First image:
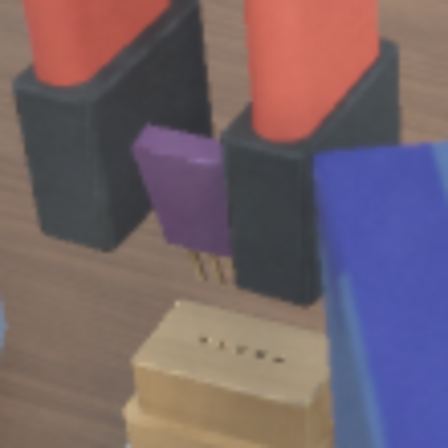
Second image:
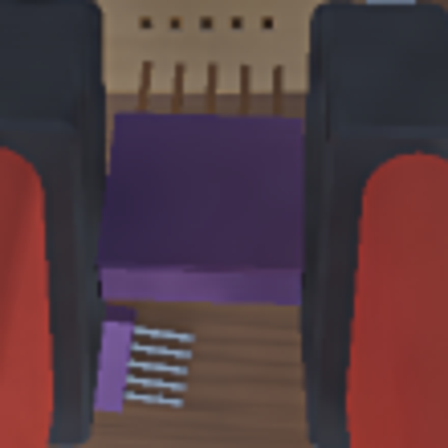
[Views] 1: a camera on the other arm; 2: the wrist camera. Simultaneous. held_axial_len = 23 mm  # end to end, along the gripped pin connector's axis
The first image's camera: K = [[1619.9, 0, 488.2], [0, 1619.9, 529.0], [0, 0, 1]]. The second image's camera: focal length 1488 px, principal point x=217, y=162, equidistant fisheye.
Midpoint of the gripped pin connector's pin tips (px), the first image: x=241, y=288
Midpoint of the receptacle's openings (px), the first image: x=241, y=349
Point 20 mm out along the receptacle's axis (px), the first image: x=223, y=209
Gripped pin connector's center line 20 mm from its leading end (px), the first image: x=201, y=166
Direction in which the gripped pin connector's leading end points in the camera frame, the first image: [0.08, 0.53, 0.85]
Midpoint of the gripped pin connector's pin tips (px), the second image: x=213, y=67
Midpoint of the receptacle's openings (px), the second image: x=206, y=23
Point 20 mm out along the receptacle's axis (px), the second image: x=196, y=138
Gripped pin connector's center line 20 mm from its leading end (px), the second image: x=201, y=255
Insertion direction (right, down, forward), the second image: [0.03, -0.49, 0.87]
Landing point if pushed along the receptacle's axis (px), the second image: x=216, y=20
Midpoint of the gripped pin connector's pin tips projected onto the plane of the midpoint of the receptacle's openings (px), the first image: x=248, y=349
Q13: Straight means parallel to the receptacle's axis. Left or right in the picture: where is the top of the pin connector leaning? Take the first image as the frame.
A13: Left
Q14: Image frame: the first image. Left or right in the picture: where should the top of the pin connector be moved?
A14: Right
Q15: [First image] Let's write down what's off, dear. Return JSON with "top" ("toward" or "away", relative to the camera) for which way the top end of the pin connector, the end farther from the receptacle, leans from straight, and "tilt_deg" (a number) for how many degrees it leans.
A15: {"top": "toward", "tilt_deg": 12}
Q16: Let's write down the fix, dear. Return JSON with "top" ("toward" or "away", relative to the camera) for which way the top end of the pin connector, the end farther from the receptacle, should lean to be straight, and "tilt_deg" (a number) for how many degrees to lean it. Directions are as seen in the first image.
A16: {"top": "away", "tilt_deg": 12}
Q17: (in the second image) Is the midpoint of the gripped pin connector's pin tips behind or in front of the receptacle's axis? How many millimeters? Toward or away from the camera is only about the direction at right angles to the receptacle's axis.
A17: 0 mm
